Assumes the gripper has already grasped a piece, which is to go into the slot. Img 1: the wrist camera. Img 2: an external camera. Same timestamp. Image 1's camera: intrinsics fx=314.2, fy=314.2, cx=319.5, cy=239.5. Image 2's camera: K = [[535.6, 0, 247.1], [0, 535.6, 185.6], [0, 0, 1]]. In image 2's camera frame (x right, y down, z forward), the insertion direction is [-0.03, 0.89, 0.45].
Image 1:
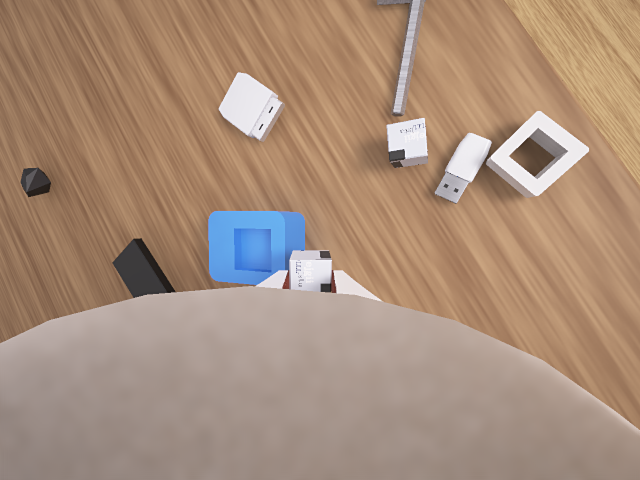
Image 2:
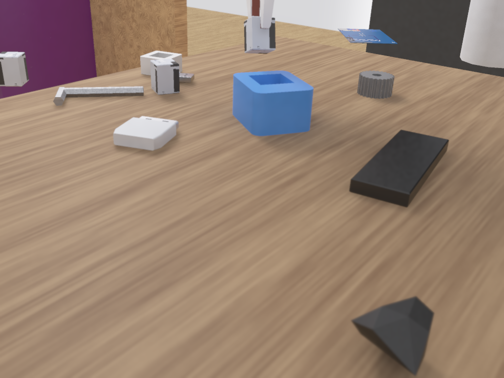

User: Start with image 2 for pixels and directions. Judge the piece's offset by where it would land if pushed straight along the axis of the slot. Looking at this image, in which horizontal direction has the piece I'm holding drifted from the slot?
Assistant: To the left.
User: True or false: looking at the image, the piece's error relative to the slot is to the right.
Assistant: False
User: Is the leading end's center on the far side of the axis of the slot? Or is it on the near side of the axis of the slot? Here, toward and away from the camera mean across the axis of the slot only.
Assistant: far side
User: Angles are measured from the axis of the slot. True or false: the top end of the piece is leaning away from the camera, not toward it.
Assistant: True
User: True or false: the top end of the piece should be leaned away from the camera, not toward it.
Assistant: False
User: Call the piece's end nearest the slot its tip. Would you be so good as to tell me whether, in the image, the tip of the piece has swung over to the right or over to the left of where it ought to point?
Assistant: It has swung 3.9° over to the right.
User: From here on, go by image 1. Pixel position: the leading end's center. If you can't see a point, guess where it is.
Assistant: (310, 267)
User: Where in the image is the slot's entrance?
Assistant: (252, 249)
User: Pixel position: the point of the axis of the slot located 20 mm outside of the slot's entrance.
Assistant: (230, 253)
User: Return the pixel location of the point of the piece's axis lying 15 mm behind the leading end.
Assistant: (310, 275)
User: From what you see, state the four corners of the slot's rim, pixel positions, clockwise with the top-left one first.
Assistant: (234, 228), (271, 229), (271, 272), (234, 269)
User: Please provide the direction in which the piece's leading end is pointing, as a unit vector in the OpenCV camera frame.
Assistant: [-0.02, -0.14, 0.99]
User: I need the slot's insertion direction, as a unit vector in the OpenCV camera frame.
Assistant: [0.34, -0.07, 0.94]
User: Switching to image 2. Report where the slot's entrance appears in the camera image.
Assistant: (271, 79)
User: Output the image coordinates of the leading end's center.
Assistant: (259, 51)
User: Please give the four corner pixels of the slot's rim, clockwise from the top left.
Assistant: (248, 75), (280, 73), (294, 82), (260, 85)
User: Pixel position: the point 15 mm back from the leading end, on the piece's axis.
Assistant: (259, 30)
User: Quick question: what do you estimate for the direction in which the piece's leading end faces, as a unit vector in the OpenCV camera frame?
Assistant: [0.02, 1.00, 0.09]
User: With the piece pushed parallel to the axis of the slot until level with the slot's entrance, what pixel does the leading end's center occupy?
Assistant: (259, 64)
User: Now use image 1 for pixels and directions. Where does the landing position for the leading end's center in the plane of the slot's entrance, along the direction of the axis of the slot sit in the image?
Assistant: (317, 265)
